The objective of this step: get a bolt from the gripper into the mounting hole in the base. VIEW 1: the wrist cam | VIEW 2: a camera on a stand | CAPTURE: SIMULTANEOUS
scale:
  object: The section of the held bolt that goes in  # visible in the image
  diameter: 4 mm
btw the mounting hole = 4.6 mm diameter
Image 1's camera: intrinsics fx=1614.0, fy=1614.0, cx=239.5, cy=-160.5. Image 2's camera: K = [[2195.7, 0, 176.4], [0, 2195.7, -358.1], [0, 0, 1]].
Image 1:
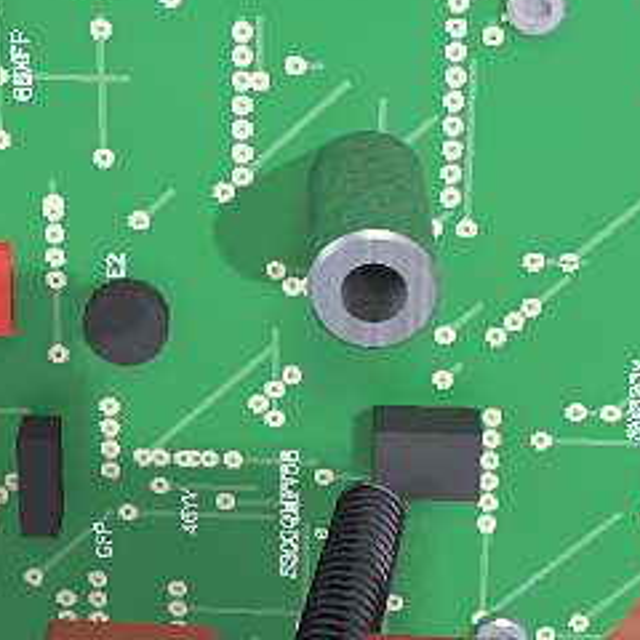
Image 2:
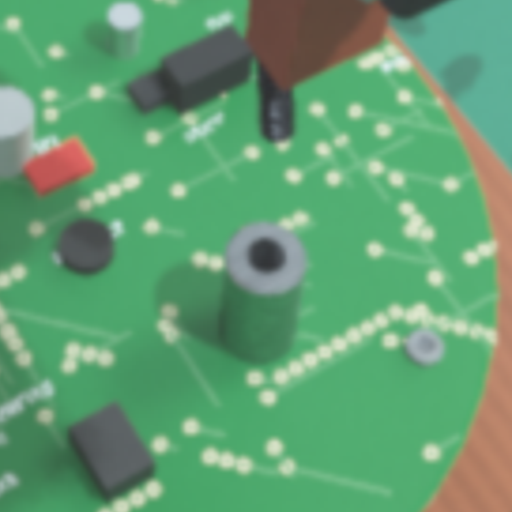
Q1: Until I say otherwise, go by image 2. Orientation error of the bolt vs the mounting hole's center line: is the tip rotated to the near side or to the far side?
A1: near side
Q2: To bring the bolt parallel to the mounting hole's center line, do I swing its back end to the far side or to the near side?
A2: near side
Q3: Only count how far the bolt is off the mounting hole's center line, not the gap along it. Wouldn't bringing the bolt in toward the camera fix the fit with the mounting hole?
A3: Yes
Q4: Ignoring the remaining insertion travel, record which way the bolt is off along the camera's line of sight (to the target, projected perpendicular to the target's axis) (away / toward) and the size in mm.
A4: Away, 0.8 mm
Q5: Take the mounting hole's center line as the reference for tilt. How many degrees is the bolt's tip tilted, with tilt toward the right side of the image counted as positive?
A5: 7°
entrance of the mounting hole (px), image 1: (373,293)
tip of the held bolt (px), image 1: (371,510)
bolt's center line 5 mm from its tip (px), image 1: (354,572)
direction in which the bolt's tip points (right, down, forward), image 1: [0.25, -0.25, 0.93]
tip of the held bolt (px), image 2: (277,131)
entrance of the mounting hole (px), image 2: (266,255)
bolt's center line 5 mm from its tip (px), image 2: (275,96)
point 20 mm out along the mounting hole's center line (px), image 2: (278,152)
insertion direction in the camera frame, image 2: [-0.04, 0.73, 0.68]
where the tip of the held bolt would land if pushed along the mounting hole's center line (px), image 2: (263,248)
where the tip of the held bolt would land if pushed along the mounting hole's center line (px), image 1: (361,289)
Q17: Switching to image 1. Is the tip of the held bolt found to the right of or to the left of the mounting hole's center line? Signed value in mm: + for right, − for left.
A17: -0.8
